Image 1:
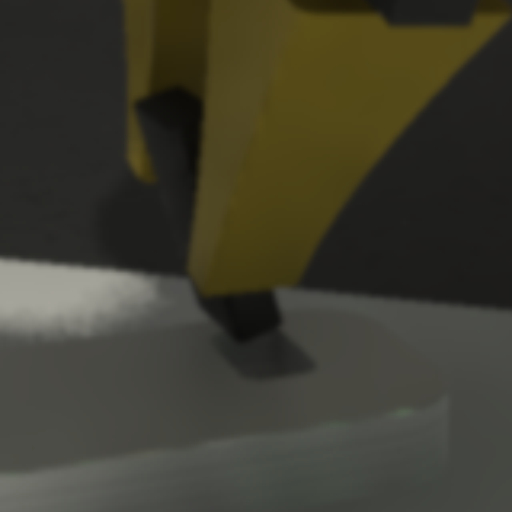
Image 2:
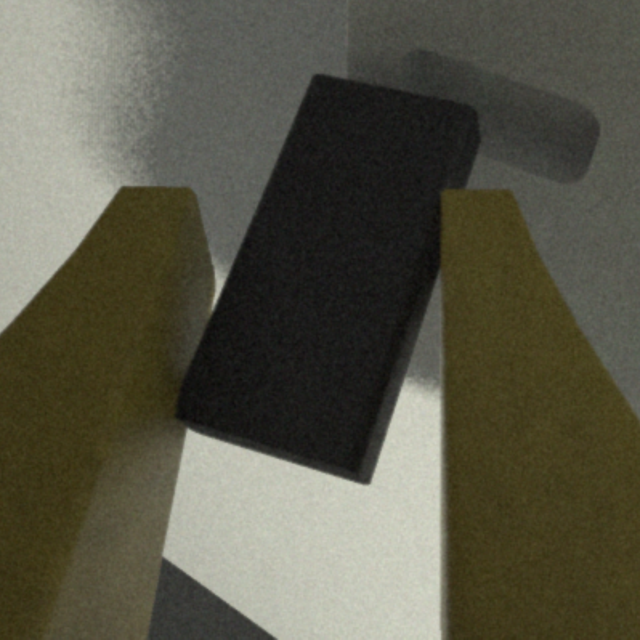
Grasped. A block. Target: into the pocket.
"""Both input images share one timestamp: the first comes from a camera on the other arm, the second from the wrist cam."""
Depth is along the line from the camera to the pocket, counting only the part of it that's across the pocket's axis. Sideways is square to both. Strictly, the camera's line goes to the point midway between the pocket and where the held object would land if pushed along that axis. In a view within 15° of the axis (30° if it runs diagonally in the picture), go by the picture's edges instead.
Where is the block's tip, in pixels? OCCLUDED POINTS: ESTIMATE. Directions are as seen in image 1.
(239, 314)

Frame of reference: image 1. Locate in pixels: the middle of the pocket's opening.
(261, 352)

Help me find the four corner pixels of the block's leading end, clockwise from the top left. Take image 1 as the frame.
(195, 304), (239, 283), (286, 324), (240, 346)

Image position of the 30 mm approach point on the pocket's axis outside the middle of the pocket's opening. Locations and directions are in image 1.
(255, 159)

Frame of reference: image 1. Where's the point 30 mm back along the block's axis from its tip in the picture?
(186, 144)

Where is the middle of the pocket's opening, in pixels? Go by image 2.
(494, 118)

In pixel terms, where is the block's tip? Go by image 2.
(397, 108)

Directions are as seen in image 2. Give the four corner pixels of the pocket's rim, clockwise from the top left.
(402, 40), (607, 112), (581, 191), (395, 123)

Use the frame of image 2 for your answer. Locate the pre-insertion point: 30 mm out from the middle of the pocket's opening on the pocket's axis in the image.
(369, 345)

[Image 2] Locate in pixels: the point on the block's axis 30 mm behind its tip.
(295, 382)

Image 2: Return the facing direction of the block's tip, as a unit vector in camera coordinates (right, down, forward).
[0.29, -0.87, 0.40]

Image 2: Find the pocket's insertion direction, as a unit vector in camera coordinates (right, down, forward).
[0.38, -0.68, 0.62]

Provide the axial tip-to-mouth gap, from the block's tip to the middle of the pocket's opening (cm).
0.31 cm

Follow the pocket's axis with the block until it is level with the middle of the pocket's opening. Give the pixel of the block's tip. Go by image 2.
(409, 90)

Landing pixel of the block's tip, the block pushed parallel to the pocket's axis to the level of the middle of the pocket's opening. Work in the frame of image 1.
(240, 332)

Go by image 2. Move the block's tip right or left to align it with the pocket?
right

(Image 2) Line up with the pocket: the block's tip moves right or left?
right

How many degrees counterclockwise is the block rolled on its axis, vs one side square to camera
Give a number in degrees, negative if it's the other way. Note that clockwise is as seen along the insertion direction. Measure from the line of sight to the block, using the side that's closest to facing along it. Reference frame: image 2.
18

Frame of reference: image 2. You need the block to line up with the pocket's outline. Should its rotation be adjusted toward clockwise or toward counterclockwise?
It should be adjusted toward clockwise.

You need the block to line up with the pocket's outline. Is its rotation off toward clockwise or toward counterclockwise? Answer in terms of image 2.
It's off toward counterclockwise.

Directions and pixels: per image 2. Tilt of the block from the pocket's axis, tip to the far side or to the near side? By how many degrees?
near side, 14°

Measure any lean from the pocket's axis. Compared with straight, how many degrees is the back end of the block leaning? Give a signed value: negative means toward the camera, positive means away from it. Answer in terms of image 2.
+14°

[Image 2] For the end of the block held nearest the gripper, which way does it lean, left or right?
right

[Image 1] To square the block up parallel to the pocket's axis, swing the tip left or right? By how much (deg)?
left, 14°

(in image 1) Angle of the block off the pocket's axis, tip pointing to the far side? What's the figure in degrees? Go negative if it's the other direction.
11

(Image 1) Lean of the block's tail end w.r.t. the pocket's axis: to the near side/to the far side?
near side
